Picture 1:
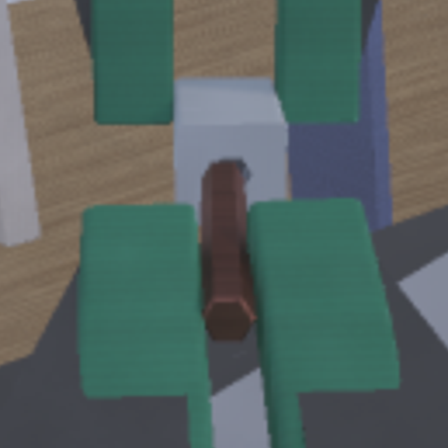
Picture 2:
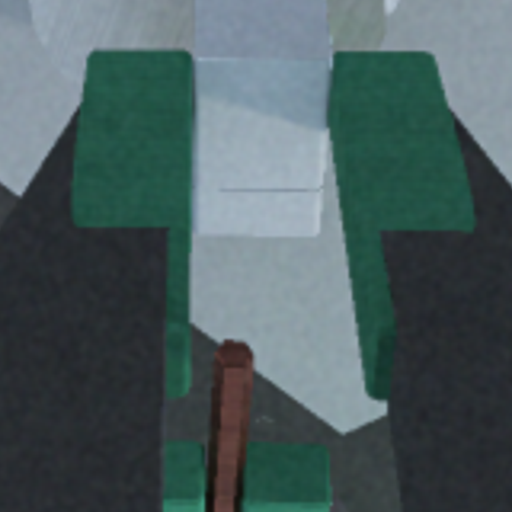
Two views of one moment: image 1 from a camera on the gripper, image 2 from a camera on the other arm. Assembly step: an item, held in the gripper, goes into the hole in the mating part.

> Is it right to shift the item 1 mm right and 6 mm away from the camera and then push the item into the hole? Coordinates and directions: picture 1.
Yes. It's already straight, so go ahead.
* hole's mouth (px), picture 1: [231, 174]
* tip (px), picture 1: [222, 178]
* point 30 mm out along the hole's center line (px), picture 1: [244, 262]
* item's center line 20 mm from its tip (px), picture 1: [224, 241]
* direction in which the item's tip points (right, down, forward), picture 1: [0.05, -0.30, 0.95]
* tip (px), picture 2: [234, 352]
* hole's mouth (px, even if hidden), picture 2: [254, 193]
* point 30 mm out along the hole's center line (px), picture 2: [247, 370]
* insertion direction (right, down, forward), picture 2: [-0.01, -0.83, -0.55]
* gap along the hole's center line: 20 mm
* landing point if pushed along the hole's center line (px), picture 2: [238, 231]
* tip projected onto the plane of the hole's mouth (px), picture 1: [216, 129]
